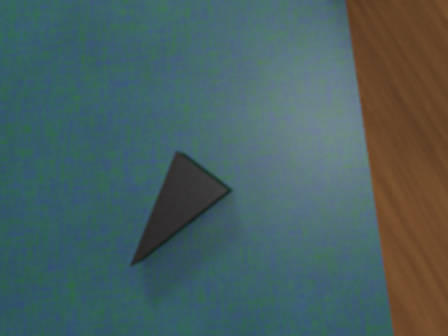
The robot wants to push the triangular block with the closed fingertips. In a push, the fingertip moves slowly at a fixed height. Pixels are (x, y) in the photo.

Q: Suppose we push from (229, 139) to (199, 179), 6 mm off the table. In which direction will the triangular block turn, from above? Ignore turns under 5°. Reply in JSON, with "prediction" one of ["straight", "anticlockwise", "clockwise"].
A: {"prediction": "straight"}
